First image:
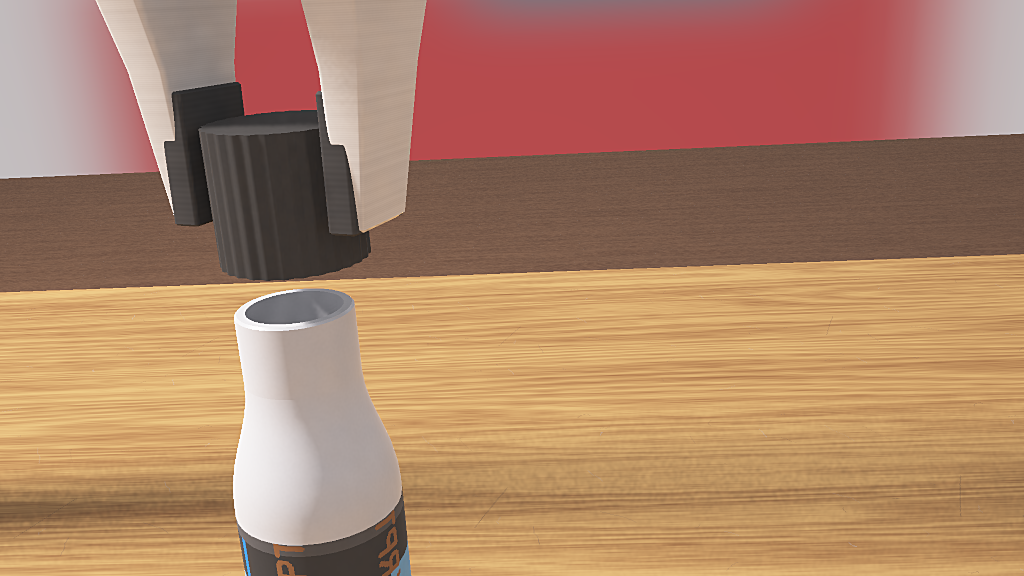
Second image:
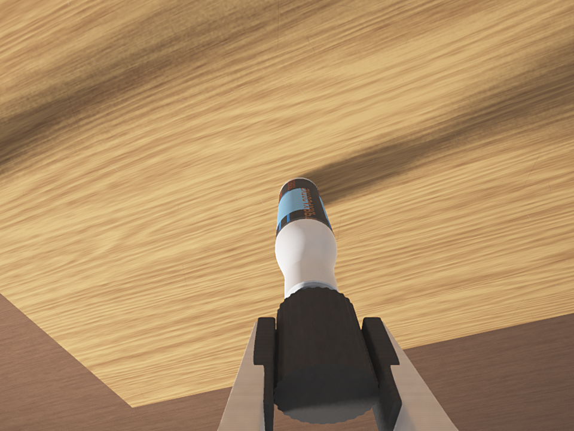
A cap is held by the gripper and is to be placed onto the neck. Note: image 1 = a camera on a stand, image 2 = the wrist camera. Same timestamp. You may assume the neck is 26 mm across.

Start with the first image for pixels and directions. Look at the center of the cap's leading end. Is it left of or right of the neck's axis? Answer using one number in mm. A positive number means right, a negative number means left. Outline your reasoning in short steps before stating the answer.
Leading end at [296, 257], neck at [294, 306]
Gap along the axis ≈ 10.4 mm
Pushed straight on, it lands at [302, 302]
Its miss has a component of 8.7 px right
Scale that way ≈ 4.65 px/mm
Offset = 8.7 / 4.65 = 1.9 mm
Final answer: +1.9

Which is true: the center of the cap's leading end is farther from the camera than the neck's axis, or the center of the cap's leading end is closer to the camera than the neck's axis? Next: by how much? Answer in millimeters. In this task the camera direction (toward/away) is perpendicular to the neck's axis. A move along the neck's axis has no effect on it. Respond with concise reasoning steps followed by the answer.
The first image: leading end at [296, 257], neck at [294, 306]
The second image: leading end at [315, 316], neck at [312, 303]
Let g be the gap along the axis, d the offset away from the first image's camera, and s the offset to the right in the first image
s ≈ 1.9 mm
In the first image it looks 10.7 mm out along the axis: 0.95 g + 0.32 d = 10.7
In the second image it looks 5.3 mm out along the axis: 0.72 g - 0.61 d - 0.32 s = 5.3
Solving: g = 10.4 mm, d = 2.6 mm
Final answer: 2.6 mm farther

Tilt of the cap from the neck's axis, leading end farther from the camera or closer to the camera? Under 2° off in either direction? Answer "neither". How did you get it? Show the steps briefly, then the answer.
If it were straight, the cap would be seen about 74° from end-on
It's seen about 74° from end-on
Its back end leans 74 - 74 = 0°
Final answer: neither
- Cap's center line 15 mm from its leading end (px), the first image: [288, 190]
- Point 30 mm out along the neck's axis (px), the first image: [276, 172]
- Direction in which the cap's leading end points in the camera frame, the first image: [0.05, 0.95, 0.32]
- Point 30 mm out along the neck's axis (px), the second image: [321, 369]
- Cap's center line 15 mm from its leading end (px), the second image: [320, 351]
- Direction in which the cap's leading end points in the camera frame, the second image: [0.00, -0.44, 0.90]
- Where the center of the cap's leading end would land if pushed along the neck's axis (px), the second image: [313, 297]

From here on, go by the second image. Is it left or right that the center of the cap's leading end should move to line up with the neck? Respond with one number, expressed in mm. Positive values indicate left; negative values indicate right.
+0.4

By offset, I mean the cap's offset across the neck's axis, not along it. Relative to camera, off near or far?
Near

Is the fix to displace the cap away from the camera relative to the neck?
Yes
